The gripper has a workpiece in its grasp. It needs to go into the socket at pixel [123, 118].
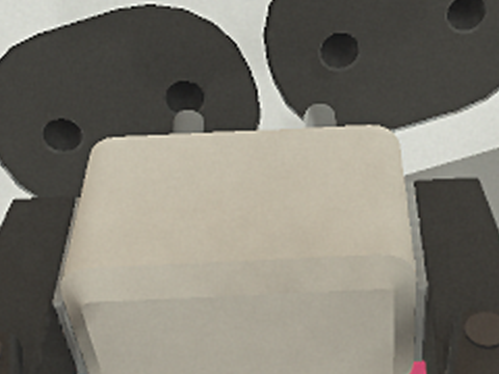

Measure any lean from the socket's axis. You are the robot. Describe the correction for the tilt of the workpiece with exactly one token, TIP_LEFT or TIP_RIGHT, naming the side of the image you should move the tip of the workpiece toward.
TIP_LEFT
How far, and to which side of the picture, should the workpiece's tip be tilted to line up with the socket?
7° to the left
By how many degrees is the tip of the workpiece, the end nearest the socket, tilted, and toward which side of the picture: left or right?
7° to the right
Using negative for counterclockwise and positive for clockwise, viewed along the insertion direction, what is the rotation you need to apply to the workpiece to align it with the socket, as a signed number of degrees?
-12°
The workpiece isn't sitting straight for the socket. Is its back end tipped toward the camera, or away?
Away
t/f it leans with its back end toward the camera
false
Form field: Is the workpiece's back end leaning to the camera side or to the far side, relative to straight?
The back end leans 5° to the far side.
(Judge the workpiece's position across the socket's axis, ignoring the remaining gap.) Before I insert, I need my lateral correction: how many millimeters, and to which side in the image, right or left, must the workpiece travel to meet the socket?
19.0 mm, left
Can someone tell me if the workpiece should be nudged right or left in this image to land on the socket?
It should be nudged left.
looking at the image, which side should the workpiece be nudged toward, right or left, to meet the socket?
left
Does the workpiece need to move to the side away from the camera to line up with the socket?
Yes
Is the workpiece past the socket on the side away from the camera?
No
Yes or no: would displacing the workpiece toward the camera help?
No
